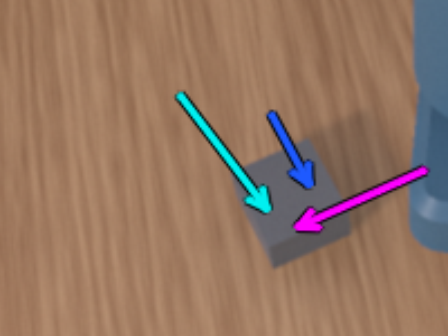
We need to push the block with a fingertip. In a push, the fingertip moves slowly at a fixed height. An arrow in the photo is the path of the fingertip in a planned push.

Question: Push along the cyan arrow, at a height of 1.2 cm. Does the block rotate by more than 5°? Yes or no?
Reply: Yes

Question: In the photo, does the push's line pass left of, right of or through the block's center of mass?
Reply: Left of it

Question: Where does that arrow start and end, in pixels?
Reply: From [180, 95] to [266, 208]
